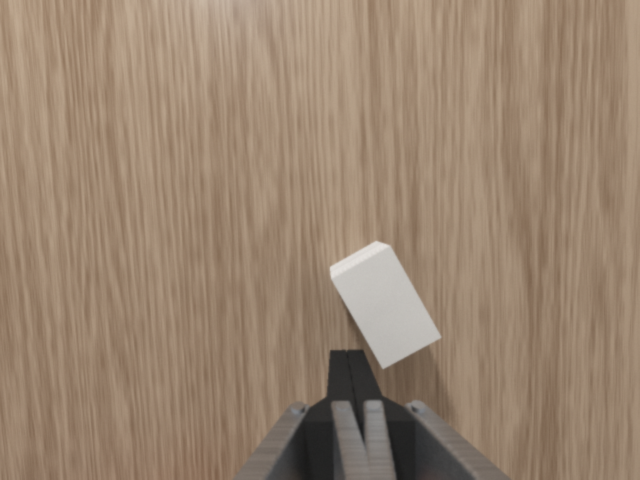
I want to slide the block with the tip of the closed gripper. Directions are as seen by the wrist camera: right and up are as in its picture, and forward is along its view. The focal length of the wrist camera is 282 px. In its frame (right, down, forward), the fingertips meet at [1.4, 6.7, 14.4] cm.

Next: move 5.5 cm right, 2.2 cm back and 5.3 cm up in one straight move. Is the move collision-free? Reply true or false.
false

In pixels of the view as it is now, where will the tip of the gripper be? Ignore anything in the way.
[477, 272]
